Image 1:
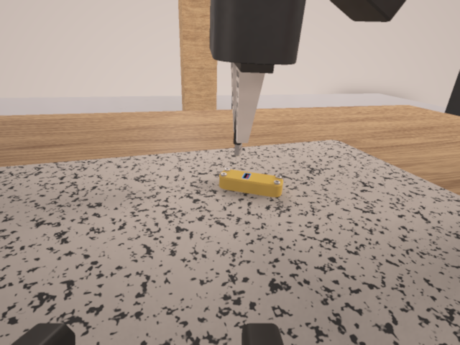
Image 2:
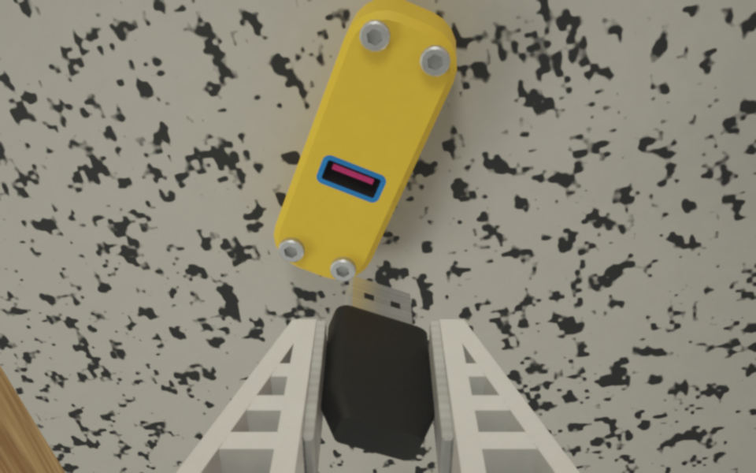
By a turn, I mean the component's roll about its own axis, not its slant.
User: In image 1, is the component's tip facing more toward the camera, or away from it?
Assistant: Away

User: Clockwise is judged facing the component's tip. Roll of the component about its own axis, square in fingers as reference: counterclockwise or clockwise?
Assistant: Counterclockwise

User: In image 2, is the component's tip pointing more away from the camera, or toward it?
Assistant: Away

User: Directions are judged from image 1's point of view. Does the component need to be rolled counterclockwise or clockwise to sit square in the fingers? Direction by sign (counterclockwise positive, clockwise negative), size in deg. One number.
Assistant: 21

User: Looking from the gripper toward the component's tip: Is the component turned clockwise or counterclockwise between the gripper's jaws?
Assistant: Clockwise

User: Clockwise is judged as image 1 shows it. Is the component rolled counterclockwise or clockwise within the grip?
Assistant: Clockwise
